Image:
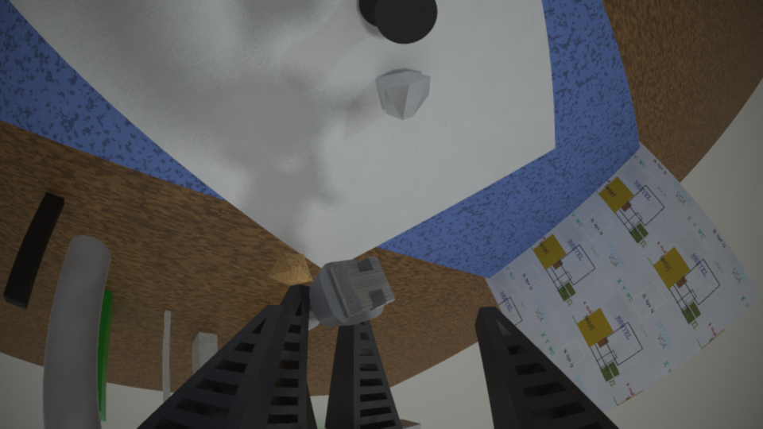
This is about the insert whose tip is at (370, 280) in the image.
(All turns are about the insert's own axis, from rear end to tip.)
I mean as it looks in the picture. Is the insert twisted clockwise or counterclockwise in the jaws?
counterclockwise

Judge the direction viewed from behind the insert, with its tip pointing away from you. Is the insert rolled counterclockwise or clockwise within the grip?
clockwise
